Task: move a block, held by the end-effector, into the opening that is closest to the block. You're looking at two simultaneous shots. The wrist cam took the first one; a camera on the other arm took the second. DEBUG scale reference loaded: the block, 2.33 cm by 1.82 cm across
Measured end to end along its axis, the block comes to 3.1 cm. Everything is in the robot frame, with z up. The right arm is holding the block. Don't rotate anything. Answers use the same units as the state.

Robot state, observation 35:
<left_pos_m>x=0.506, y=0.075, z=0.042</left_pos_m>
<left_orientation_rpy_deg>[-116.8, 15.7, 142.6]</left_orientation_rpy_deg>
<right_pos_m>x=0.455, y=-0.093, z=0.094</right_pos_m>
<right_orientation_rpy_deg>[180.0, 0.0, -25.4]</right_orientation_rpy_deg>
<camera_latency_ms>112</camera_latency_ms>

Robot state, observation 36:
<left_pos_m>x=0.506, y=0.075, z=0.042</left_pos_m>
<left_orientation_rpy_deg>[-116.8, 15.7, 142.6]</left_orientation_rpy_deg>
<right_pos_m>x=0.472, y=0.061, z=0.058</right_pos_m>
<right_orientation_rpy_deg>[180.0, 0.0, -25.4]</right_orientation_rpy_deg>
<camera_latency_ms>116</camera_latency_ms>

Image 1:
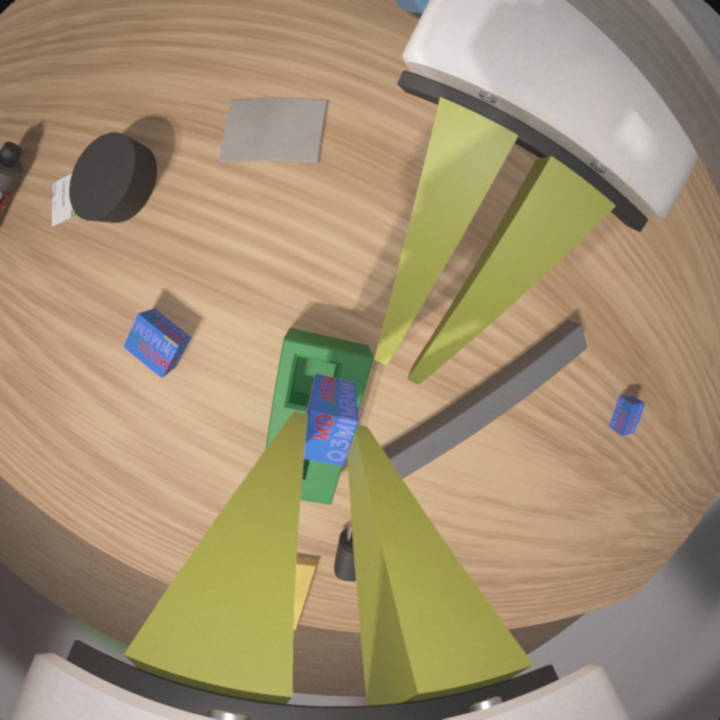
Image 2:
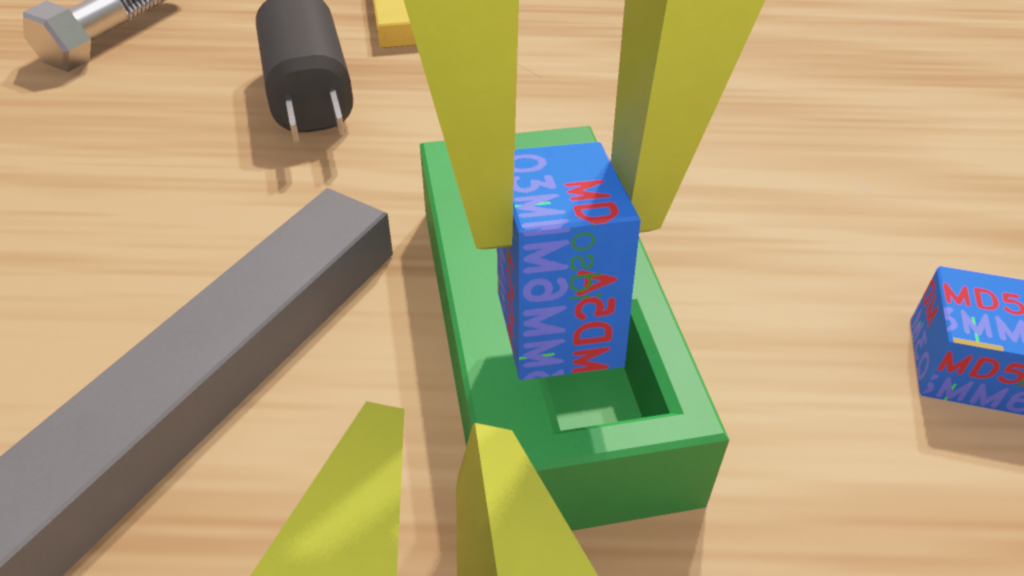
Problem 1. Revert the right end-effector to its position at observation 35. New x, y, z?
x=0.455, y=-0.093, z=0.094
